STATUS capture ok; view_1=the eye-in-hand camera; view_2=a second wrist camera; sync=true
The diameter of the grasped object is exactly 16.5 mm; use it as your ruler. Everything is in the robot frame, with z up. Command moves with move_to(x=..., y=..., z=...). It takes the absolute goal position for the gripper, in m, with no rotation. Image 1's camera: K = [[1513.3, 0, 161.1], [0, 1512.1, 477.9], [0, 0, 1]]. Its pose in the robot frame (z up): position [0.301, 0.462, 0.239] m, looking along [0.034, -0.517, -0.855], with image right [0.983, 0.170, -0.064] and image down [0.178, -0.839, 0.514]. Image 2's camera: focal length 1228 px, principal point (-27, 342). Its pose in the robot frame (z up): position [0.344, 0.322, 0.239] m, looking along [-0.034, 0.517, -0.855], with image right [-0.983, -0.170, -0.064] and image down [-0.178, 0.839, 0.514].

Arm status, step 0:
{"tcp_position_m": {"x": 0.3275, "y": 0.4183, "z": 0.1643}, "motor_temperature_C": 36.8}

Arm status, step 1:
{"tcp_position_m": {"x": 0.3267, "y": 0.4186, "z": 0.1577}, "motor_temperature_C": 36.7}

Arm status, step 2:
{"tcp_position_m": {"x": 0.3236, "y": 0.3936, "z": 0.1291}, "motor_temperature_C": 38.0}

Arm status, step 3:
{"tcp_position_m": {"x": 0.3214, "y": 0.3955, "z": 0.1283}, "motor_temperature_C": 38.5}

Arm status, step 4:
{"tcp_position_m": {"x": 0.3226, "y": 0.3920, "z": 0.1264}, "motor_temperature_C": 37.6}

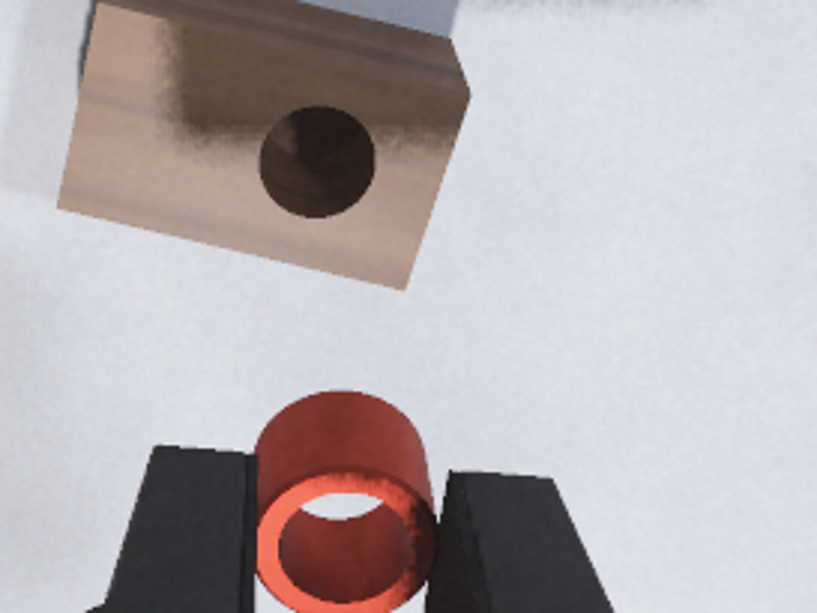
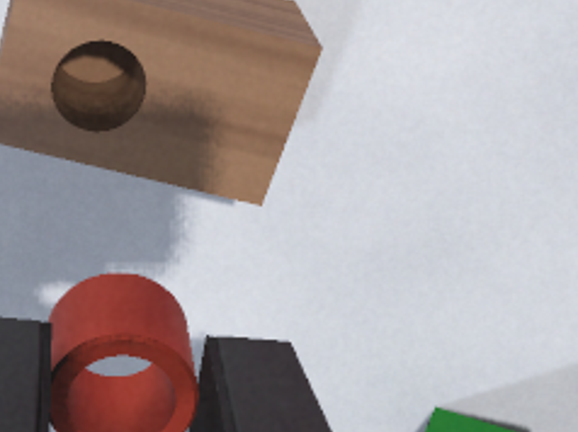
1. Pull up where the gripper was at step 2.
{"x": 0.3236, "y": 0.3936, "z": 0.1291}

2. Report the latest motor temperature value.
37.6 C

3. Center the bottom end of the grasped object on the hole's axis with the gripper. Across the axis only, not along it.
move_to(x=0.3227, y=0.3919, z=0.1264)

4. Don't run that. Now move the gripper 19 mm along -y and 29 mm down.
move_to(x=0.3226, y=0.3730, z=0.0974)
